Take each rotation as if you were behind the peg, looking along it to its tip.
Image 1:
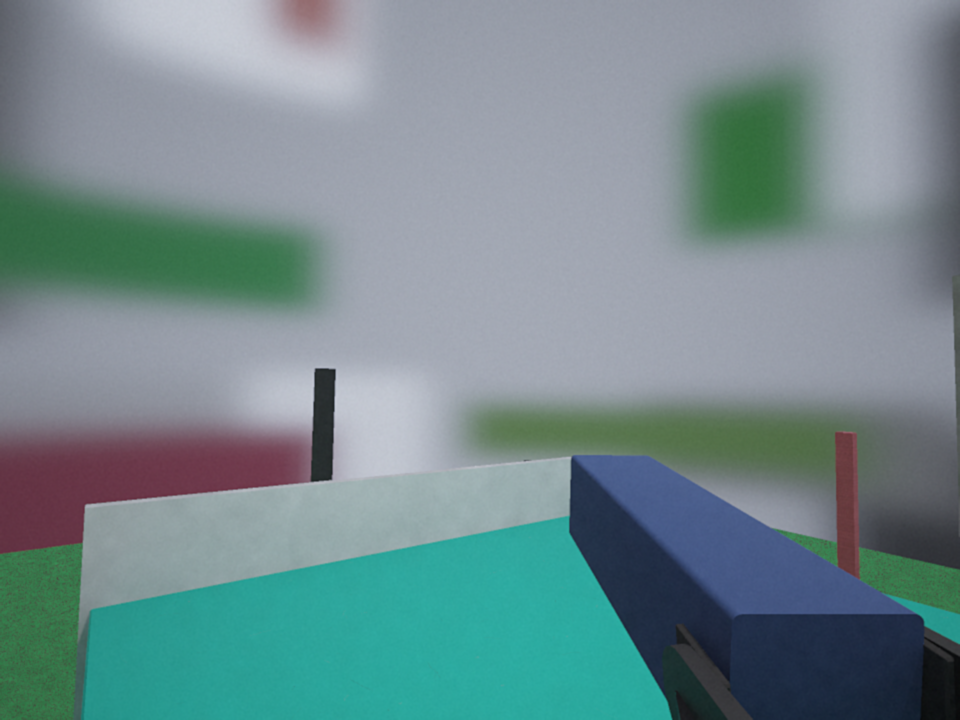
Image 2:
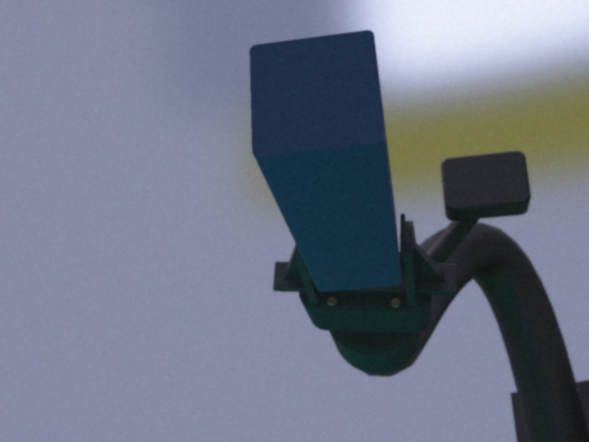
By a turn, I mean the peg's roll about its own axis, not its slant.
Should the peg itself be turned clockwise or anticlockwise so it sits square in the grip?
Anticlockwise
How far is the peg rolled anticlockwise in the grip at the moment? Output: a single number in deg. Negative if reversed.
-6.4
